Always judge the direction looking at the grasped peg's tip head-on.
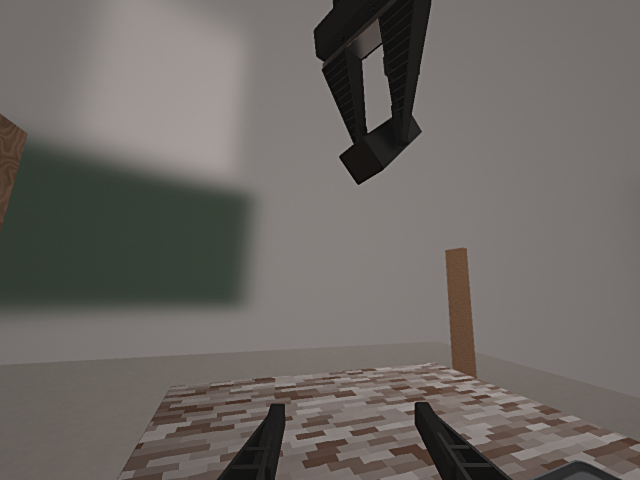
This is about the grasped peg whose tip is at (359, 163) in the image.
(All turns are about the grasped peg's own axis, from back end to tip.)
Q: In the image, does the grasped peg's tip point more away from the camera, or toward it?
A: toward
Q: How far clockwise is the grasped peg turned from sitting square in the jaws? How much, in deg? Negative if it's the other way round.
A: -10
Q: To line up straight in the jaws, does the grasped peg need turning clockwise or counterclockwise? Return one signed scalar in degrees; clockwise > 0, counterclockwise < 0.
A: 10
